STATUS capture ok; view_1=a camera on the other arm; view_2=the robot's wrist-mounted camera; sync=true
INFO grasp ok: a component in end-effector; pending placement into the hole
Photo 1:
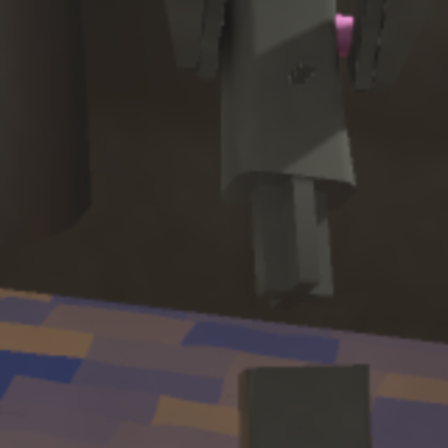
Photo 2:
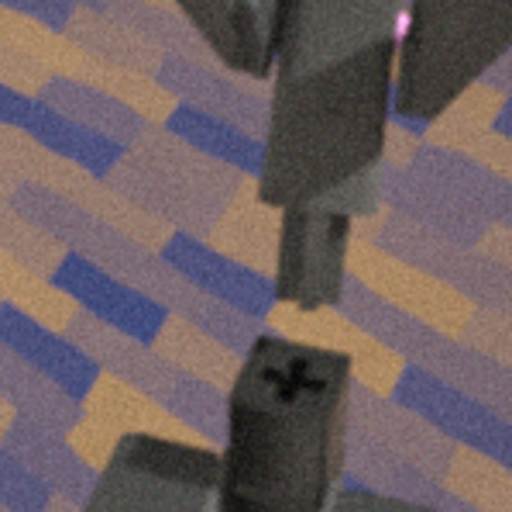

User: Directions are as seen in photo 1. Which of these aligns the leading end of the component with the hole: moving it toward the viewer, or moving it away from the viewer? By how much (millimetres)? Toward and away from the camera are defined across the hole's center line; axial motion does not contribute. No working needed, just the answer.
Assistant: toward, 5.0 mm
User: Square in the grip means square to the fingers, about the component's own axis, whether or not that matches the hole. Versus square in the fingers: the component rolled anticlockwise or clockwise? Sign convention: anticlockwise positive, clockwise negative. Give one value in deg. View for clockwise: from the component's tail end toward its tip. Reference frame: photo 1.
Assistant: 16
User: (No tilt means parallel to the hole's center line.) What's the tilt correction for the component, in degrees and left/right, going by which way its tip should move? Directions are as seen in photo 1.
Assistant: 2° left
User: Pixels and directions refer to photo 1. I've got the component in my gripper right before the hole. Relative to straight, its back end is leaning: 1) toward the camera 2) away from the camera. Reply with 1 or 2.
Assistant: 2
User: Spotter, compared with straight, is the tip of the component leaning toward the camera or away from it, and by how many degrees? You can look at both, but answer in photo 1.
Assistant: Toward the camera, 17°
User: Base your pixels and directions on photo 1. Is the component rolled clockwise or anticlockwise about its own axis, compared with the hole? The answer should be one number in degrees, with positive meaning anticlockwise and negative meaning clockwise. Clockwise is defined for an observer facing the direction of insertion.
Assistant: 18
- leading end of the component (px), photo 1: (295, 296)
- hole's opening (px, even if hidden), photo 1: (301, 369)
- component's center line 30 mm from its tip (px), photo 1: (278, 46)
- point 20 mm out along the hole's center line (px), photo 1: (295, 175)
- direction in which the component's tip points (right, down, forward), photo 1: [0.02, 0.94, -0.33]
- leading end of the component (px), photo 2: (306, 298)
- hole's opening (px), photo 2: (291, 377)
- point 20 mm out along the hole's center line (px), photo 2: (294, 239)
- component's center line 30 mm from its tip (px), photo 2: (336, 47)
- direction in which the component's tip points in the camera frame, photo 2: [-0.09, 0.96, 0.26]
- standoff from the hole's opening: 8.0 mm
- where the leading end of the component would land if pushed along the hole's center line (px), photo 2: (304, 350)
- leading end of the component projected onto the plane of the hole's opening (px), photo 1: (297, 372)
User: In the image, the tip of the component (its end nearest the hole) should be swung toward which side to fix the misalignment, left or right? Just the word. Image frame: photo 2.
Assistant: right
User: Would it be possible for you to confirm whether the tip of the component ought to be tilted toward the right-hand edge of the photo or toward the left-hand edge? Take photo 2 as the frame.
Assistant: It ought to be tilted toward the right-hand edge.
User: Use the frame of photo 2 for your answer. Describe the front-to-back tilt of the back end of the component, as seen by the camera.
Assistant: Leaning away from the camera
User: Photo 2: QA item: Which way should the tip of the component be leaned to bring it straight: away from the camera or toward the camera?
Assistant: The tip should be leaned 17° away from the camera.
